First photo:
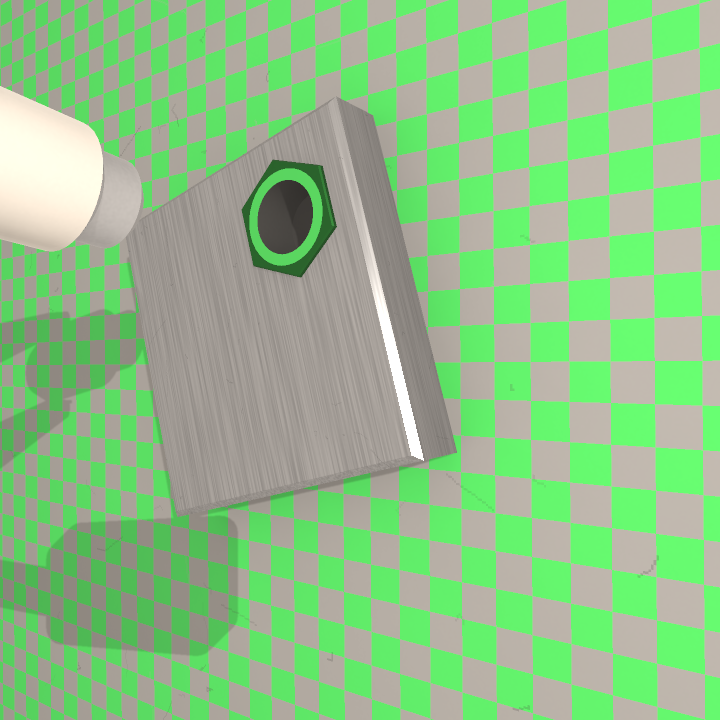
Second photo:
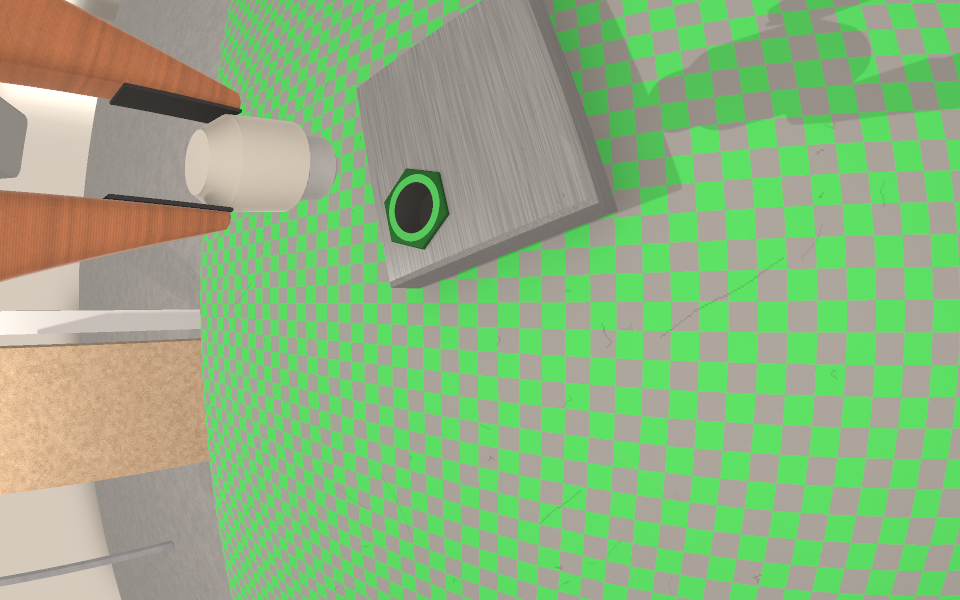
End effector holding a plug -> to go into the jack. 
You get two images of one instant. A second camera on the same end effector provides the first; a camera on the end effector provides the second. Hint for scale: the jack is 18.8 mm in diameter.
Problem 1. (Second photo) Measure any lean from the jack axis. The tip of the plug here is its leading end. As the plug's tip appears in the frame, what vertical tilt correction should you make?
Tip tilted down

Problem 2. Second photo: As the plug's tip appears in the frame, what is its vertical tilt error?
Tip tilted up

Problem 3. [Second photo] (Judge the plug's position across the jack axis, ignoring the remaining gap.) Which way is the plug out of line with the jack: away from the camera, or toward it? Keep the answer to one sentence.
It is out of line toward the camera.

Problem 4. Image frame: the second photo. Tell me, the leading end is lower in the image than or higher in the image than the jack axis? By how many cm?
0.62 cm higher

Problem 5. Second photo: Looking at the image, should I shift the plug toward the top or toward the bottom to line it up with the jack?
Shift it toward the bottom of the image.
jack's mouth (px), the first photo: (284, 217)
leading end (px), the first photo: (123, 207)
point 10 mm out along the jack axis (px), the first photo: (257, 210)
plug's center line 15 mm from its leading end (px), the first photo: (56, 184)
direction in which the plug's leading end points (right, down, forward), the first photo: [0.56, 0.11, 0.82]
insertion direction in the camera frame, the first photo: [0.58, 0.00, 0.82]
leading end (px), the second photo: (324, 169)
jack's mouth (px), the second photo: (413, 207)
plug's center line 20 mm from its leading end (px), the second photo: (266, 165)
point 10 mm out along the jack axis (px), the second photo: (393, 203)
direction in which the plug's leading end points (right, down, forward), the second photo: [0.59, -0.11, 0.80]
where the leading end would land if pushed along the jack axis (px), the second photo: (423, 192)
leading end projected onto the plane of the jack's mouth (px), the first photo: (270, 238)
